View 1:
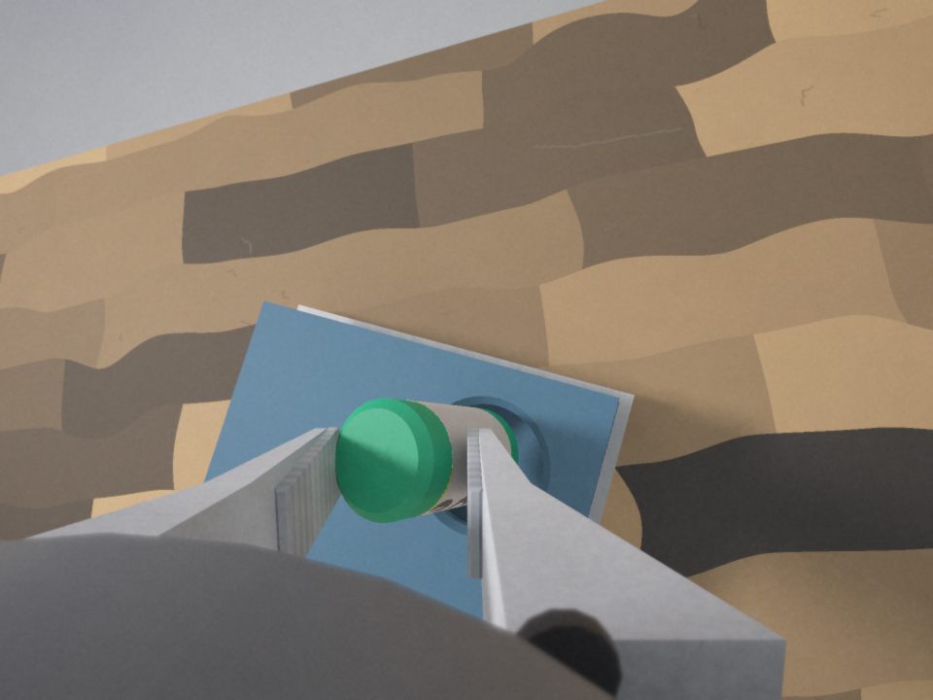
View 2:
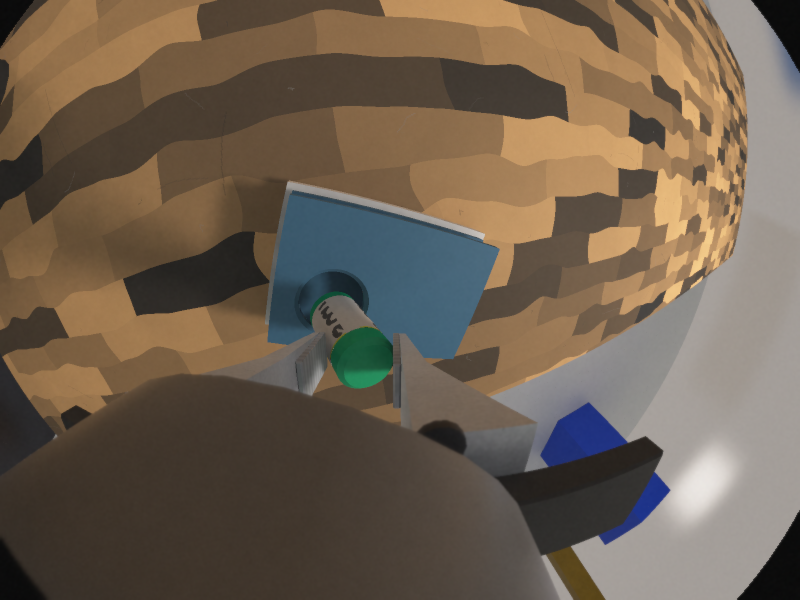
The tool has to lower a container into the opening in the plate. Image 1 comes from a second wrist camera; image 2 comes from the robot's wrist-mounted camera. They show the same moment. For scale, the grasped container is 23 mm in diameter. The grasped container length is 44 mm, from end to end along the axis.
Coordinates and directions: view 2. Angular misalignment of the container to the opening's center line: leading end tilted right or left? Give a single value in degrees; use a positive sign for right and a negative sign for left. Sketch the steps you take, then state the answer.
Leading end at (332, 312)
30 mm back along its center line: (354, 346)
If it were straight, that would be at (339, 349)
The difference has a component of 15.9 px right
At about 2.56 px/mm, that's 15.9 / 2.56 = 6.2 mm
Its rear end leans asin(6.2 / 30) = 12° that way, so its leading end points left
Final answer: -12
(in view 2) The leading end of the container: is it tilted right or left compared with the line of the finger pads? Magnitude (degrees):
28° left
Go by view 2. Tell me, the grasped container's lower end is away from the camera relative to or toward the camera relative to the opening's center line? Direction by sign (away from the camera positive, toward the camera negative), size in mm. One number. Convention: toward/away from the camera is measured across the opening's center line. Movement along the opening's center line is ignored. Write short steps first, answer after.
View 2: leading end at (332, 312), opening at (332, 304)
View 1: leading end at (479, 453), opening at (480, 465)
Let g be the gap along the axis, d the offset away from view 2's camera, and s the offset to the right in view 2
s ≈ -0.5 mm
In view 2 it looks 3.7 mm out along the axis: 0.47 g + 0.88 d = 3.7
In view 1 it looks -2.9 mm across the axis (down is positive): -0.99 d - 0.14 s = -2.9
Solving: g = 2.3 mm, d = 3.0 mm
Final answer: 3.0
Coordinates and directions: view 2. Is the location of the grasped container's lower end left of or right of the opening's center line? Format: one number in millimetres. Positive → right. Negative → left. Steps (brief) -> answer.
Leading end at (332, 312), opening at (332, 304)
Gap along the axis ≈ 2.1 mm
Pushed straight in, it lands at (331, 310)
Its miss has a component of 1.0 px left
Scale that way ≈ 2.07 px/mm
Offset = 1.0 / 2.07 = 0.5 mm
Final answer: -0.5
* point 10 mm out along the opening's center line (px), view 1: (470, 467)
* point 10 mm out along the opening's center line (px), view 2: (333, 314)
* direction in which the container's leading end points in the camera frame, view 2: [-0.46, -0.39, 0.80]
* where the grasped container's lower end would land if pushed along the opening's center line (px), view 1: (481, 453)
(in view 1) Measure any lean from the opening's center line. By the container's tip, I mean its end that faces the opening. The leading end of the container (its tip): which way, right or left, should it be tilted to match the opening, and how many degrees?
Left, 12°
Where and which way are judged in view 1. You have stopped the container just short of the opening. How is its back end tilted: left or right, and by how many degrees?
Left, 12°
